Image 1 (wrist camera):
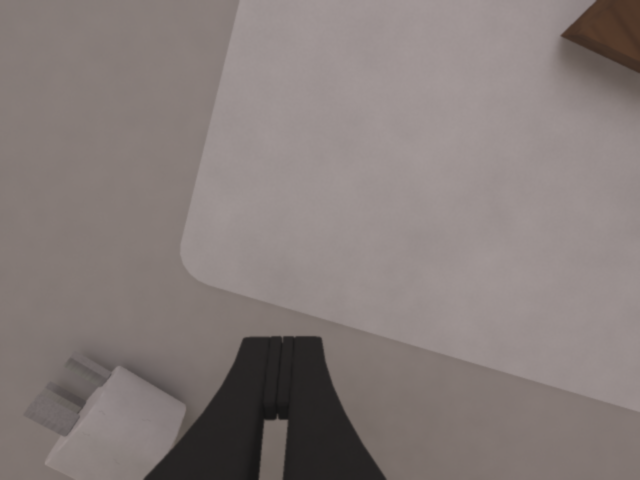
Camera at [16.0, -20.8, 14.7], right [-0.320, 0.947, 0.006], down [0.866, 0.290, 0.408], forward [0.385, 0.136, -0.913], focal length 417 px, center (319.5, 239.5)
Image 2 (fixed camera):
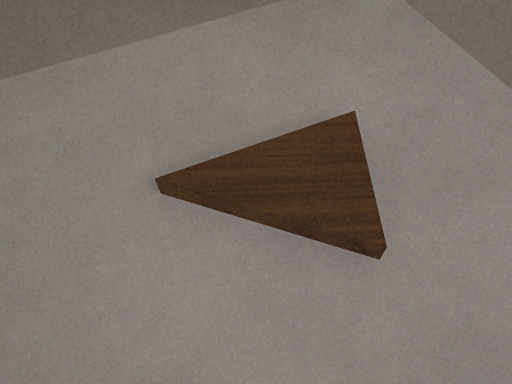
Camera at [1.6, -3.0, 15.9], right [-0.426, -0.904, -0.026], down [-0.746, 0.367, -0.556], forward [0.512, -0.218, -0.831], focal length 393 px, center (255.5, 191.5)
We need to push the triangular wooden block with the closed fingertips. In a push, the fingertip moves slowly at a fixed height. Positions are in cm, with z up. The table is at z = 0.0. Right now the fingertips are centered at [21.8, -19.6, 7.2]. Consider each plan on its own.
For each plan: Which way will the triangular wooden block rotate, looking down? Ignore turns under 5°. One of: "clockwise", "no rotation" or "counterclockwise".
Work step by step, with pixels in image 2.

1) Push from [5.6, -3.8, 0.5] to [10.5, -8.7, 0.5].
Center of mass: [296, 181]
Path: [239, 330] to [292, 189]
Looking along the push, its line passes 0.1 cm left of the center of mass.
That leaves almost no lever to turn it.
Answer: no rotation

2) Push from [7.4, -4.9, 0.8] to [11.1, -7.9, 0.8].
Center of mass: [296, 181]
Path: [247, 276] to [272, 182]
Looking along the push, its line passes 1.1 cm left of the center of mass.
Pushing on the left turns it clockwise.
Answer: clockwise

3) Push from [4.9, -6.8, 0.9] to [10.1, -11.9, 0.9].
Center of mass: [296, 181]
Path: [318, 310] to [357, 167]
Looking along the push, its line passes 2.6 cm right of the center of mass.
Pushing on the right turns it counterclockwise.
Answer: counterclockwise

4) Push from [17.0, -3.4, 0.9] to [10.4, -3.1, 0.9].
Center of mass: [296, 181]
Path: [143, 130] to [180, 234]
Looking along the push, its line passes 5.9 cm right of the center of mass.
Pushing on the right turns it counterclockwise.
Answer: counterclockwise

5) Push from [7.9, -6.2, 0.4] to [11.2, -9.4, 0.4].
Center of mass: [296, 181]
Path: [269, 257] to [300, 174]
The line of the push goes through the center of mass.
That leaves almost no lever to turn it.
Answer: no rotation
